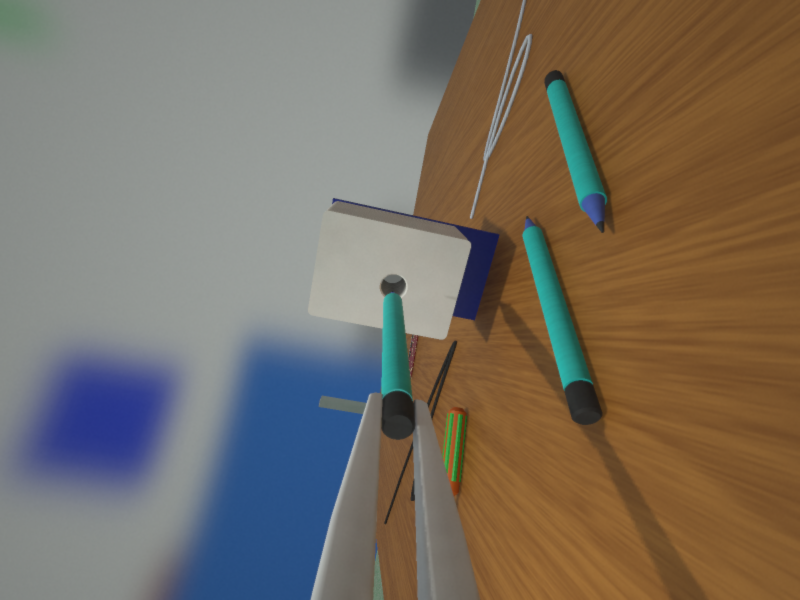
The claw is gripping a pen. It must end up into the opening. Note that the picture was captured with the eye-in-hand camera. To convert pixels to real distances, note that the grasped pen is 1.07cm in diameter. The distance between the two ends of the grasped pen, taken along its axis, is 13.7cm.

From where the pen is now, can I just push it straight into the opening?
Yes. It's lined up and straight, so guide it straight in.
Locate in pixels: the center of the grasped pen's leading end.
(392, 291)
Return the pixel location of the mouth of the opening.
(393, 286)
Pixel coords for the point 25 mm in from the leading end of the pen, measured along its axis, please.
(392, 305)
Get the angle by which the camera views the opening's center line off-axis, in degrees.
17
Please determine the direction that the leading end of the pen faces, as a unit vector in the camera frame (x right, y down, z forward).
[-0.04, -0.33, 0.94]
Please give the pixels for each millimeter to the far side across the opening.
1.5
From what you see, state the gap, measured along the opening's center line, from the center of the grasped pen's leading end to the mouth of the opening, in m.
0.0121
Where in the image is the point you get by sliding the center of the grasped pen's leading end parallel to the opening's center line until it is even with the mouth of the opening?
(392, 286)
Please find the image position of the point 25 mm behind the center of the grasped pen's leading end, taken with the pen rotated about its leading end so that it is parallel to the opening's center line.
(393, 305)
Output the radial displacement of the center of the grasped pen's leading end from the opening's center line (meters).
0.0011
